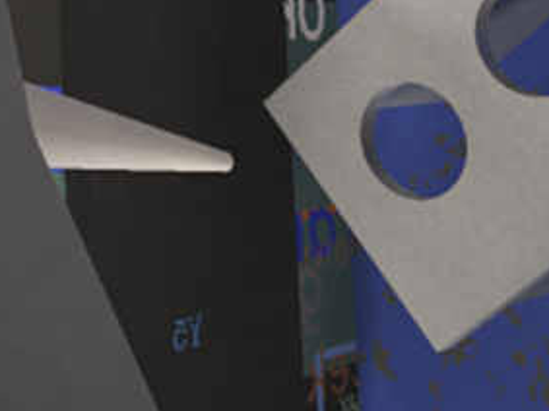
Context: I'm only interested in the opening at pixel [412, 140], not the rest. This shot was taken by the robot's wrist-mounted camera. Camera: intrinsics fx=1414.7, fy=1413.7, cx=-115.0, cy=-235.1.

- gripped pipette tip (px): [225, 162]
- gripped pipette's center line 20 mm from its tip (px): [123, 143]
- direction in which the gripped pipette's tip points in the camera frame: [0.77, 0.28, 0.57]
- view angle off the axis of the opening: 29°
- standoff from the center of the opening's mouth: 29.8 mm
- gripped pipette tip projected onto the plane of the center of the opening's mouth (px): [346, 146]
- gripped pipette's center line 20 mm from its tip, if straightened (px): [129, 174]

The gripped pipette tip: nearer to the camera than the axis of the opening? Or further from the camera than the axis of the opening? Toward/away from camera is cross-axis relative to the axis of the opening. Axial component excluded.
further

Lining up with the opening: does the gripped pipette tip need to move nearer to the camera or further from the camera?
nearer

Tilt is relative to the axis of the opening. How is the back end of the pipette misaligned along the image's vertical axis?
Tilted up

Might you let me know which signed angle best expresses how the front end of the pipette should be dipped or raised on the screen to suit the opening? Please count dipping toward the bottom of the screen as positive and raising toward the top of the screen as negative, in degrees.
-11°

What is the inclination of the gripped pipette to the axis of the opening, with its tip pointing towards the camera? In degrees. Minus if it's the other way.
1
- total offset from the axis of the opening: 10.5 mm
